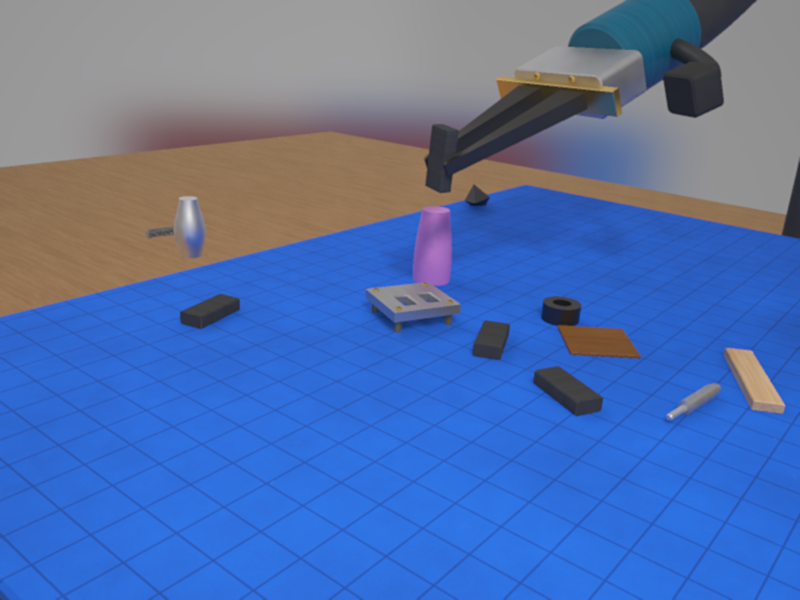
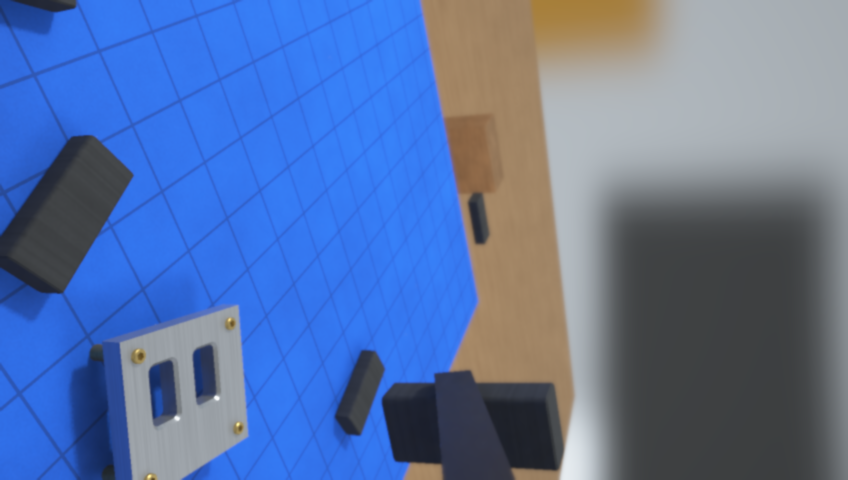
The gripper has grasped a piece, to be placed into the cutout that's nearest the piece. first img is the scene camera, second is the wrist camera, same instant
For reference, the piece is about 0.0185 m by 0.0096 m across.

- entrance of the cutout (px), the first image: (428, 297)
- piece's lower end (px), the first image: (437, 188)
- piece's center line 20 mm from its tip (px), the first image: (441, 159)
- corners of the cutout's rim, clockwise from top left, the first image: (416, 293), (428, 292), (441, 300), (428, 302)
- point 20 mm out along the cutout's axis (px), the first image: (430, 270)
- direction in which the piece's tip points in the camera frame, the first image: [-0.10, 0.90, 0.43]
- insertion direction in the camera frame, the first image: [-0.05, 0.93, 0.35]
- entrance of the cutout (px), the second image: (165, 393)
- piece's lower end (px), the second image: (394, 421)
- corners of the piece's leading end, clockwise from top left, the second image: (394, 382), (407, 443), (394, 462), (380, 398)
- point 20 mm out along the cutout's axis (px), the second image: (217, 399)
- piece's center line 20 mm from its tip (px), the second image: (467, 423)
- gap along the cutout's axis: 77.7 mm
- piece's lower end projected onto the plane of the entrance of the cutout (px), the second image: (163, 394)
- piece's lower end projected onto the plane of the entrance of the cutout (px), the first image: (430, 296)

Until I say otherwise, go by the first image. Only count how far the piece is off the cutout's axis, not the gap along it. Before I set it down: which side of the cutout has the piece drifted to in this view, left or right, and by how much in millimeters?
Right, 0.9 millimeters

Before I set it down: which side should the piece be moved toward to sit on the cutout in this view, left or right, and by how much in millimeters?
Left, 0.9 millimeters

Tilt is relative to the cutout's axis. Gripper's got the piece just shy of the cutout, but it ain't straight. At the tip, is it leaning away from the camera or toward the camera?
Away

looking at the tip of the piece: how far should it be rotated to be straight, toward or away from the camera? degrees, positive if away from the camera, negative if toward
-4°

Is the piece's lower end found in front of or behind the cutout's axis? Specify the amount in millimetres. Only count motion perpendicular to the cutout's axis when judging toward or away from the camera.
0.4 mm behind

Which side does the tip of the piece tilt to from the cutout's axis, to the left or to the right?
left

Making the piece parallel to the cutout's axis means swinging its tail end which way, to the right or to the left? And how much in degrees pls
3° left

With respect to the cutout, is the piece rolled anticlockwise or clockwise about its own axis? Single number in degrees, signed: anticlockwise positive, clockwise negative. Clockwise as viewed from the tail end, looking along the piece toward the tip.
8
